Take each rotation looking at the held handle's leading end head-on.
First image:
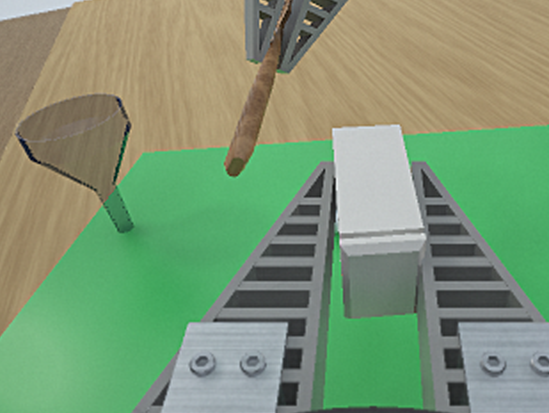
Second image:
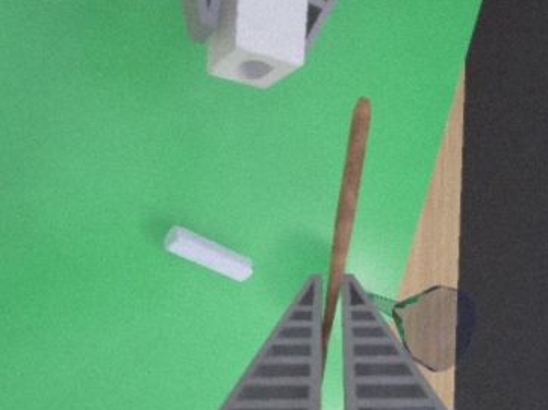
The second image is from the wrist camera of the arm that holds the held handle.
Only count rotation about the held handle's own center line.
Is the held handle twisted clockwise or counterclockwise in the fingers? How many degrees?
counterclockwise, 1 deg
